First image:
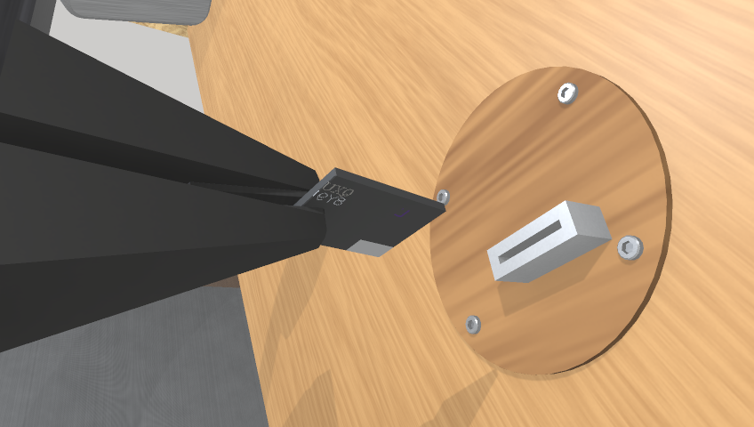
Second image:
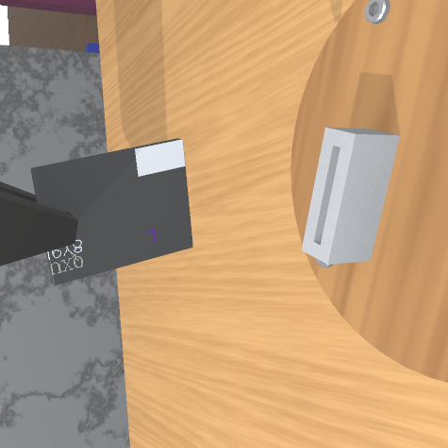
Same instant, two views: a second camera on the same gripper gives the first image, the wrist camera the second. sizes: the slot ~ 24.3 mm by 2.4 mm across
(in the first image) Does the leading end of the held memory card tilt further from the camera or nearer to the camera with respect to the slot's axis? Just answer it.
further

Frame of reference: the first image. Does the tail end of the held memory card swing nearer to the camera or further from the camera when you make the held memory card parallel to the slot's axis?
further

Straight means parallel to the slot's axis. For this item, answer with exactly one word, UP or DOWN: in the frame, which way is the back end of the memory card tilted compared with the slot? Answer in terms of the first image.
UP

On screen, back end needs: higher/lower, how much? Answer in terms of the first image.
Lower, 6.0°

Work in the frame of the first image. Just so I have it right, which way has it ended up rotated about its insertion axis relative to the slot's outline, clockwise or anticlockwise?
Anticlockwise

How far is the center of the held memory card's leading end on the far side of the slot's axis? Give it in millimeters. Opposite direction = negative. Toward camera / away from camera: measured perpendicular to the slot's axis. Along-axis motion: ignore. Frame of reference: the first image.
+1.0

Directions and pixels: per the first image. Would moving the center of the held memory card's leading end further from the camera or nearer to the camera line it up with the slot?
nearer
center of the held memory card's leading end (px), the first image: (410, 231)
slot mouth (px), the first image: (527, 243)
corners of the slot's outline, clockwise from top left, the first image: (498, 256), (559, 219), (561, 227), (500, 264)
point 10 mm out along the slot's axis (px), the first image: (501, 239)
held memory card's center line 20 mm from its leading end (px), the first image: (346, 214)
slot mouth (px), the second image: (326, 196)
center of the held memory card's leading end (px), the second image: (186, 193)
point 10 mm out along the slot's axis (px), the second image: (293, 196)
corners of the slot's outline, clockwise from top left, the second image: (333, 145), (340, 147), (320, 245), (313, 241)
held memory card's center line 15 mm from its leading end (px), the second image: (122, 209)
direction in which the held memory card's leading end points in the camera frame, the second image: [0.92, -0.23, 0.32]
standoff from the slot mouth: 38.8 mm
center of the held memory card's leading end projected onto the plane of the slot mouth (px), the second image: (327, 191)
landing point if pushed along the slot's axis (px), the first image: (524, 245)
